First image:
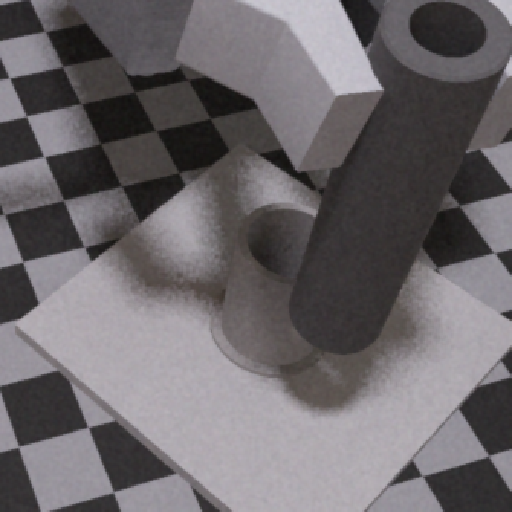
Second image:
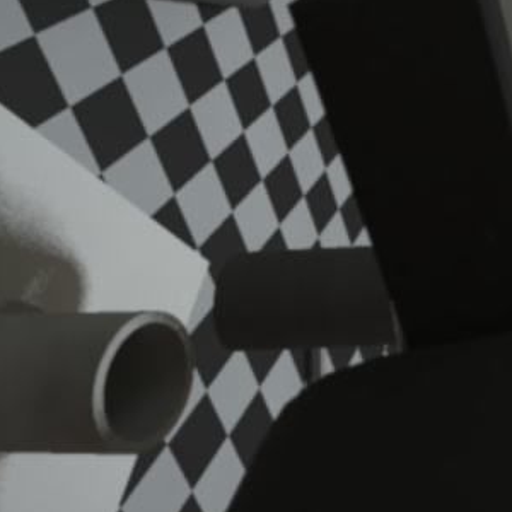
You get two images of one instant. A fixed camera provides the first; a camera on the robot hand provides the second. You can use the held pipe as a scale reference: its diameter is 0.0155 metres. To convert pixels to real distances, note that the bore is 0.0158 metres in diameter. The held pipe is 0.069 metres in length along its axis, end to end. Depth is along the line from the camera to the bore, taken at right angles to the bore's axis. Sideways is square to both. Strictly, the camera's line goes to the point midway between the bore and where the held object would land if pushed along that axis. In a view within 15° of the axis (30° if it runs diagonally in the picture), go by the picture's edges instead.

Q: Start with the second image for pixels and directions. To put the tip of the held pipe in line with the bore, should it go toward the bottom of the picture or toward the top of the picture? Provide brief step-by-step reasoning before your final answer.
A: Tip at [239, 301], bore at [148, 380]
Gap along the axis ≈ 3.2 mm
Pushed straight in, it lands at [221, 301]
Its miss has a component of 78.6 px toward the top of the picture
Scale that way ≈ 7.04 px/mm
Offset = 78.6 / 7.04 = 11.2 mm
Answer: down
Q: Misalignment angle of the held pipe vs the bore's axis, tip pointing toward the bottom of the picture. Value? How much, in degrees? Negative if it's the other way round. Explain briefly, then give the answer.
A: Tip at [239, 301]
20 mm back along its center line: [361, 295]
If it were straight, that would be at [354, 298]
The difference has a component of 3.5 px toward the top of the picture
At about 6.6 px/mm, that's 3.5 / 6.6 = 0.5 mm
Its rear end leans asin(0.5 / 20) = 1° that way, so its tip points toward the bottom of the picture
Answer: 1
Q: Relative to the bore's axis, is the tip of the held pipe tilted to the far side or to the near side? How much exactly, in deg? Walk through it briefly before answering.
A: If it were straight, the held pipe would be seen about 55° from end-on
It's seen about 62° from end-on
Its rear end leans 62 - 55 = 7° to the far side, so its tip points to the near side
Answer: near side, 7°
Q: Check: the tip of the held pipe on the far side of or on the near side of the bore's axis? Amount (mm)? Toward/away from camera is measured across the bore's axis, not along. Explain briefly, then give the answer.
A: The second image: tip at [239, 301], bore at [148, 380]
The first image: tip at [335, 311], bore at [291, 242]
Let g be the gap along the axis, d the offset away from the second image's camera, and s the offset downward in the second image
s ≈ -11.2 mm
In the second image it looks 10.8 mm out along the axis: 0.77 g + 0.64 d + 0.04 s = 10.8
In the first image it looks -9.2 mm out along the axis: 0.65 g - 0.76 d + 0.07 s = -9.2
Solving: g = 3.2 mm, d = 13.8 mm
Answer: far side, 13.8 mm
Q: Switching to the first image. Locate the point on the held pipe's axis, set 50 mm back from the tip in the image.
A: [408, 129]
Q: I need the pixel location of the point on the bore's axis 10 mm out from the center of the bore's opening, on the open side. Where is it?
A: [301, 206]
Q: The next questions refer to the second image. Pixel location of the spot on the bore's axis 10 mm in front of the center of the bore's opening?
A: [211, 380]
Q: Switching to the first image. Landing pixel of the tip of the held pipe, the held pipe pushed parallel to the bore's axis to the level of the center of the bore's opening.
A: [332, 323]
